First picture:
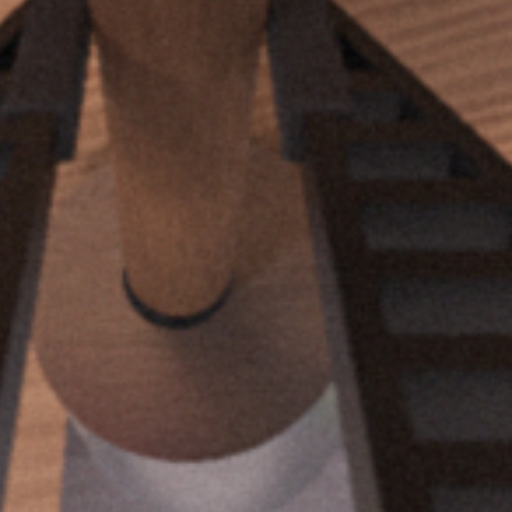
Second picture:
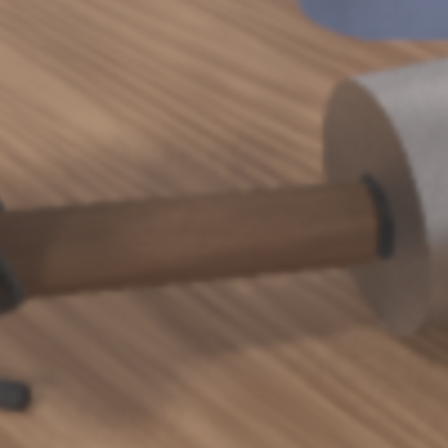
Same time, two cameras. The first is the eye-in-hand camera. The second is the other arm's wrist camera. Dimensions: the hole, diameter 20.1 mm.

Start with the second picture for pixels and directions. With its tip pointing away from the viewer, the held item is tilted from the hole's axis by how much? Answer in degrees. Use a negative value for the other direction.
-2

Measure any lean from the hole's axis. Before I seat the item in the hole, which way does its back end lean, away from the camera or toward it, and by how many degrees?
Away from the camera, by 2 degrees.
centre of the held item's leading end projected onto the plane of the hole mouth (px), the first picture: [179, 266]
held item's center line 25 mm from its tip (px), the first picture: [178, 211]
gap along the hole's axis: 1.2 mm

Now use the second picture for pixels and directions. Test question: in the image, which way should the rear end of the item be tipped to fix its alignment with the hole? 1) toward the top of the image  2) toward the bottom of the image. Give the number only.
2

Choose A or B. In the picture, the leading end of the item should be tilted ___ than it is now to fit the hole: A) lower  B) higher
B
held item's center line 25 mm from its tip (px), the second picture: [264, 231]
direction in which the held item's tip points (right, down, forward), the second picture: [0.97, -0.04, 0.26]
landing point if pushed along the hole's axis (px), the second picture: [375, 220]
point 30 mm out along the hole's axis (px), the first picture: [156, 194]
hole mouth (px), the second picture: [376, 216]
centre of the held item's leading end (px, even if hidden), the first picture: [178, 263]
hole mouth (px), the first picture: [177, 273]
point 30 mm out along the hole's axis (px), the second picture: [252, 247]

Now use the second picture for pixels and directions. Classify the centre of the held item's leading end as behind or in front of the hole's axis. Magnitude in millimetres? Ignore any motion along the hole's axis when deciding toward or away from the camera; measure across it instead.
1.0 mm behind
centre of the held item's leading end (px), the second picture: [370, 221]

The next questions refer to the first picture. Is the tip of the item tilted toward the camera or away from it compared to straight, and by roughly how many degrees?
Away from the camera, 7°

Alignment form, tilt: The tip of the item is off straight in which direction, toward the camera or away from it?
The tip is off straight by 7° away from the camera.

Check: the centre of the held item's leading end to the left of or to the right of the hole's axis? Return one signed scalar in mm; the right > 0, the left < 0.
+0.6
